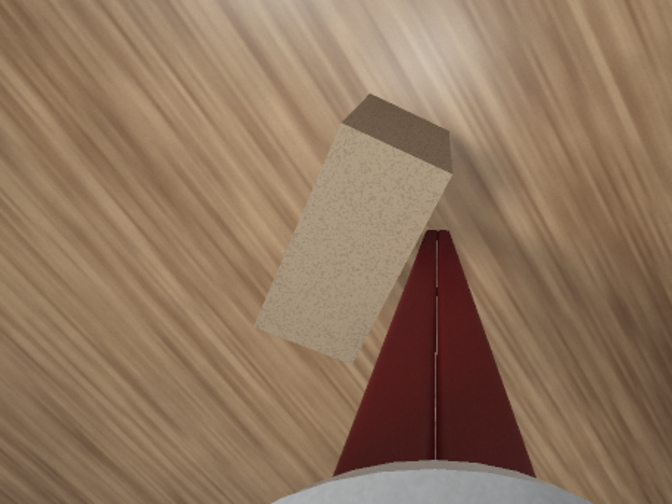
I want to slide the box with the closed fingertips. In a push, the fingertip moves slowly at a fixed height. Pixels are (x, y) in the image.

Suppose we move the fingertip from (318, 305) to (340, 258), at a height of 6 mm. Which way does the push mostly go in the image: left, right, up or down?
up

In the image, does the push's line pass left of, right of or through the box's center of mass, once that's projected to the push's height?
Through it

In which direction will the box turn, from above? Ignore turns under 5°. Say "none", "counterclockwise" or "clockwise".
none
